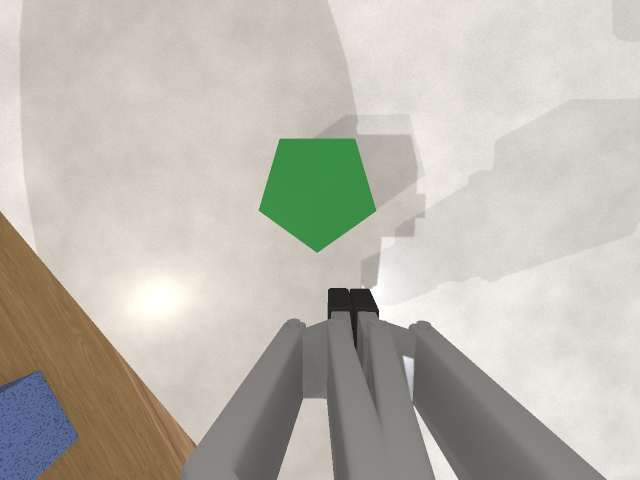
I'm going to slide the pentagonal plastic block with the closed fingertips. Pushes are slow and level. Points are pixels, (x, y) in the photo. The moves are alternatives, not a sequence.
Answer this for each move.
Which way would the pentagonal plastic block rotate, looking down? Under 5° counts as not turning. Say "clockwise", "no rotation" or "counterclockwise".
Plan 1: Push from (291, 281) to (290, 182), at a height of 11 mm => clockwise
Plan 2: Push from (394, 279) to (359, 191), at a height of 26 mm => counterclockwise
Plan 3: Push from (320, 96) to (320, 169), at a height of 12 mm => no rotation
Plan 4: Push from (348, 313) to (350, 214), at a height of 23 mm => counterclockwise
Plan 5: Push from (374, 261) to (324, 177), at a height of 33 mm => counterclockwise
